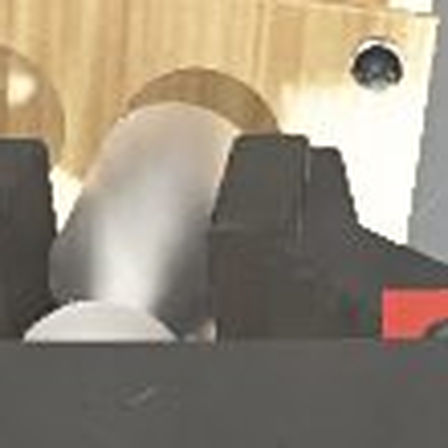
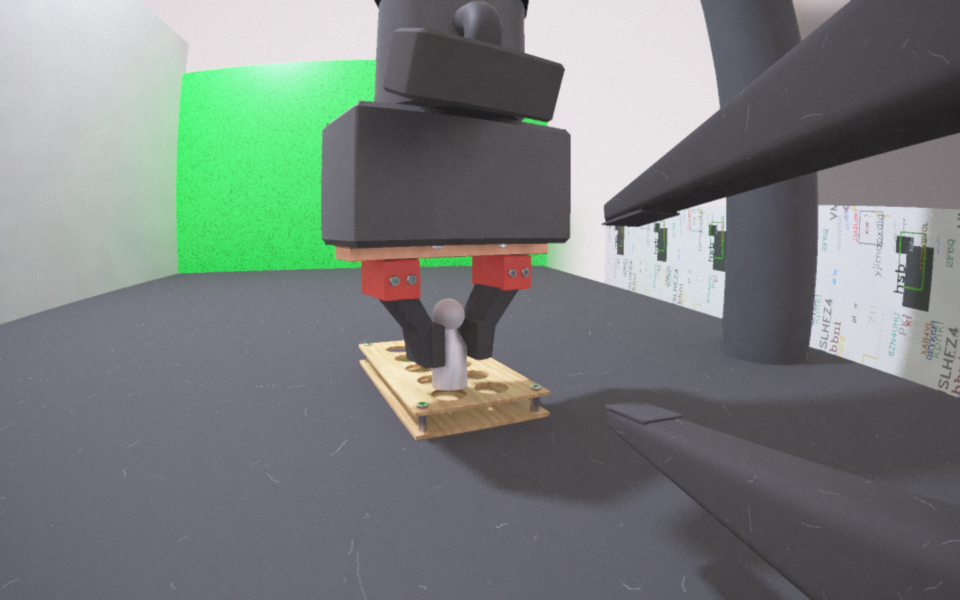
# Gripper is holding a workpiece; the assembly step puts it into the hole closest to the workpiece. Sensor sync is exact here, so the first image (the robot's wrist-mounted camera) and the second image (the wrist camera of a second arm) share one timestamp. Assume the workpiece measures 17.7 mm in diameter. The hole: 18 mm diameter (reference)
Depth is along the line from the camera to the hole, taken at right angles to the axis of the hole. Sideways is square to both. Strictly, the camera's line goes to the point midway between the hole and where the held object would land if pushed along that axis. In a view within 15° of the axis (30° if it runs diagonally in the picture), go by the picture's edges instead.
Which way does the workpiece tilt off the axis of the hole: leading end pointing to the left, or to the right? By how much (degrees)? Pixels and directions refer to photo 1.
0 degrees
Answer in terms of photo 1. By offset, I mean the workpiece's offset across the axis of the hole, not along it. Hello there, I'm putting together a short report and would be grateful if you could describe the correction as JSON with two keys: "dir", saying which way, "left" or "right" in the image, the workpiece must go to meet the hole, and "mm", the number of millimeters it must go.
{"dir": "right", "mm": 0.8}
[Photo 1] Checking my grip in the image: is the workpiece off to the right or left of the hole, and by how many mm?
Left, 0.8 mm
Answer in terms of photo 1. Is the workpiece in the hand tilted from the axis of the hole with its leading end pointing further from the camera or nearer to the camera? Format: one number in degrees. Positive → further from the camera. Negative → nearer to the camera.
-7
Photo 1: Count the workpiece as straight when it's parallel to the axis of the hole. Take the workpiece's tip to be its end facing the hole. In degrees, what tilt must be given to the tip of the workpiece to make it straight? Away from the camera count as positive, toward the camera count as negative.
+7°
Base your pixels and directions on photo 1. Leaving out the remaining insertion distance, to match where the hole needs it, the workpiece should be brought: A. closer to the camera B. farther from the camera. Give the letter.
A
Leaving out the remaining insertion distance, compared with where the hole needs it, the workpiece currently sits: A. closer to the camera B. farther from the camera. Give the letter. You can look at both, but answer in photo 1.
B
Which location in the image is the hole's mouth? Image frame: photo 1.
[199, 147]
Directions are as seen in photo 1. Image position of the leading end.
[181, 175]
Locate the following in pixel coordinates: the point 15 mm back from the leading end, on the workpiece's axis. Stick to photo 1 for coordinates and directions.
[152, 253]
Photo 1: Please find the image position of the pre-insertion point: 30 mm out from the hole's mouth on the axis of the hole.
[153, 281]
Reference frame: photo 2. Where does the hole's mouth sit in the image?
[448, 393]
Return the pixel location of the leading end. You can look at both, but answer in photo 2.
[449, 387]
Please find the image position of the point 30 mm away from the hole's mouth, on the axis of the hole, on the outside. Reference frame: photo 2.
[448, 335]
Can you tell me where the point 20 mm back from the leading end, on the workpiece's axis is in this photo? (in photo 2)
[449, 347]
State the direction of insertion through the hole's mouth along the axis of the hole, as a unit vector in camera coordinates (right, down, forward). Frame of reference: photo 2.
[-0.01, 0.99, 0.16]
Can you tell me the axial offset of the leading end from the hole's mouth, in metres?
0.0026
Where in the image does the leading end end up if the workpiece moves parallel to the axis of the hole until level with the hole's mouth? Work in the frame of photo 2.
[449, 392]
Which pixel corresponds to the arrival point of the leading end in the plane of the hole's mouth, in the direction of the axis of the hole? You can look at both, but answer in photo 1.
[184, 165]
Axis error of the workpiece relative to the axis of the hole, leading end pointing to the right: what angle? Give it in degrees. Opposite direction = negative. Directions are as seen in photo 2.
1
